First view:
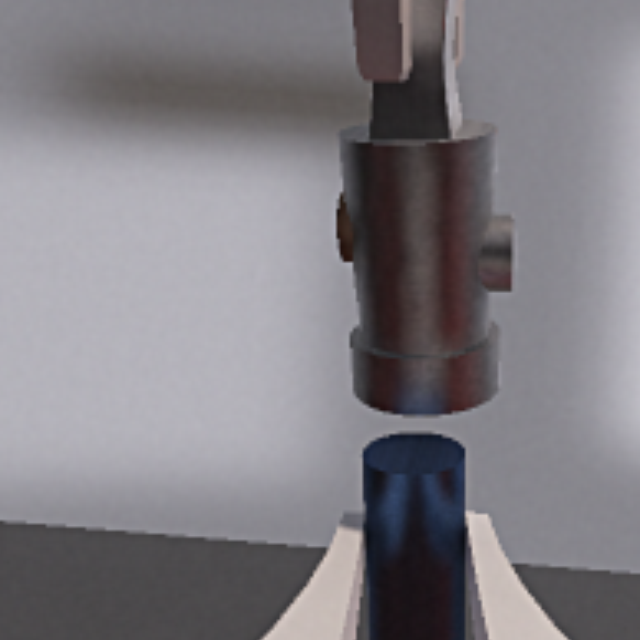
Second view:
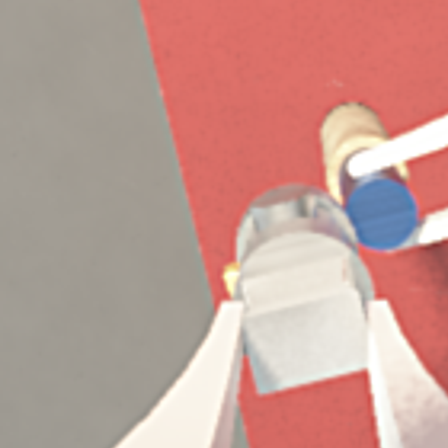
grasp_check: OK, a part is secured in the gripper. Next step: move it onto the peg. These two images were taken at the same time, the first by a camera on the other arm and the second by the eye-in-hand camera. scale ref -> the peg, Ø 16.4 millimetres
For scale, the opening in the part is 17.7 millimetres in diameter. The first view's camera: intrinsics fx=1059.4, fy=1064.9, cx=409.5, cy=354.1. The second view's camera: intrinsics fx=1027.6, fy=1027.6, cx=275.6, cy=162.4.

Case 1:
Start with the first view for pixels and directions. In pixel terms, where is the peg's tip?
[413, 452]
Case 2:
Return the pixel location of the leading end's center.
[426, 386]
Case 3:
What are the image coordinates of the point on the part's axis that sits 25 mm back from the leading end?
[421, 247]
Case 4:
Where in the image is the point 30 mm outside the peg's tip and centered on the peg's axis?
[410, 267]
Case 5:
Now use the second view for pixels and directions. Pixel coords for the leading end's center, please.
[295, 240]
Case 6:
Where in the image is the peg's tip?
[381, 215]
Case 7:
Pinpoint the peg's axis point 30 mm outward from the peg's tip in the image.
[393, 248]
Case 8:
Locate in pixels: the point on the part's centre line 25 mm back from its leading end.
[299, 272]
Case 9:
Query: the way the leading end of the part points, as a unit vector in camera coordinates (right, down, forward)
[-0.01, -0.17, 0.98]
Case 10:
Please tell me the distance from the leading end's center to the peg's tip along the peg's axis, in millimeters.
3.6
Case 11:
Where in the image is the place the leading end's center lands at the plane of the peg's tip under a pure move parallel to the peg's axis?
[295, 236]
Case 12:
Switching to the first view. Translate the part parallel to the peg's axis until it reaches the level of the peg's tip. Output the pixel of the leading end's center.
[427, 406]
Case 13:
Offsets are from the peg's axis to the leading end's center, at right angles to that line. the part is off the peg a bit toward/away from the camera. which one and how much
away, 19.6 mm
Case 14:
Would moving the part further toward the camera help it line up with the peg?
Yes
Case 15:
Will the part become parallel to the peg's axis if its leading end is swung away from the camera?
No
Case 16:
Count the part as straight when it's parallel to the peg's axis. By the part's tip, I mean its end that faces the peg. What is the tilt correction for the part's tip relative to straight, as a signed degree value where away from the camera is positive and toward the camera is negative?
-1.7°
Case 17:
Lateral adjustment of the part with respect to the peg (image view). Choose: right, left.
Left
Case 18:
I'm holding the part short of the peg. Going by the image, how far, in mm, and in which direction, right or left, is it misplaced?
2.4 mm, right
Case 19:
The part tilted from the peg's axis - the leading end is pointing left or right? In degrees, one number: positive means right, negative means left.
1.3
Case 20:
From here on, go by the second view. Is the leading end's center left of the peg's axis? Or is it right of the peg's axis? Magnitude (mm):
19.1 mm left
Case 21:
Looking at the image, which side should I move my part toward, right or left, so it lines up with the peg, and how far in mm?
Right, 19.1 mm
